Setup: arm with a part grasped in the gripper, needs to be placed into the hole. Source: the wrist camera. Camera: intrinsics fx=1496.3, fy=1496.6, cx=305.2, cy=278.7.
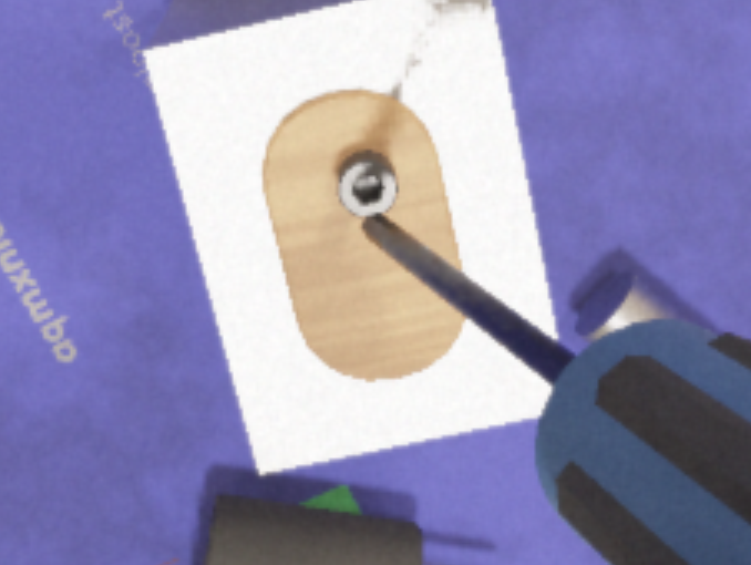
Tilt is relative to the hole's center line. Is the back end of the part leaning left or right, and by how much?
Right, 16°
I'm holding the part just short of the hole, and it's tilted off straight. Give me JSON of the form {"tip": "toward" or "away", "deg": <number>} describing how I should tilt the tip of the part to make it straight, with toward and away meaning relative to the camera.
{"tip": "toward", "deg": 3}
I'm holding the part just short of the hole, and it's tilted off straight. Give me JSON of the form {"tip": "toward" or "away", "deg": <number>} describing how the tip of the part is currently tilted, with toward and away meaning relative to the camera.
{"tip": "away", "deg": 3}
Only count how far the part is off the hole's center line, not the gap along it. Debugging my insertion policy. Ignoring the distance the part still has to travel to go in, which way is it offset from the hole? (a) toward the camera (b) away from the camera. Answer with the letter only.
b
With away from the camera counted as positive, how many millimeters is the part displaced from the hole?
2 mm
